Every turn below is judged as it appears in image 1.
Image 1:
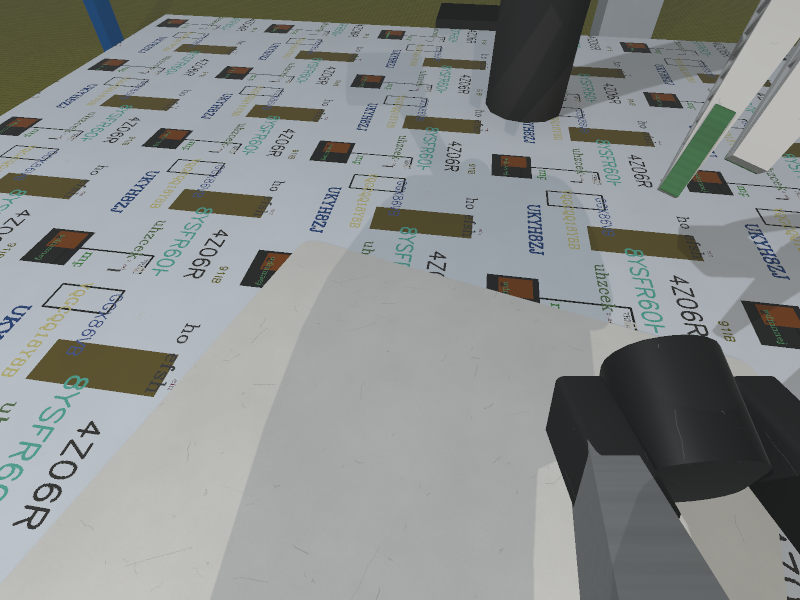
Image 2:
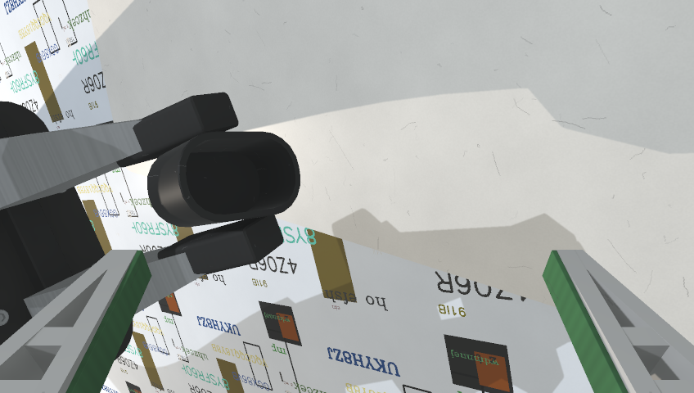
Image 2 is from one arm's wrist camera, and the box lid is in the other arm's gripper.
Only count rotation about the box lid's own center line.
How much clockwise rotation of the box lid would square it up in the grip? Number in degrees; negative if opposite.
15

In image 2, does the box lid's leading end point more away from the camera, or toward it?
toward
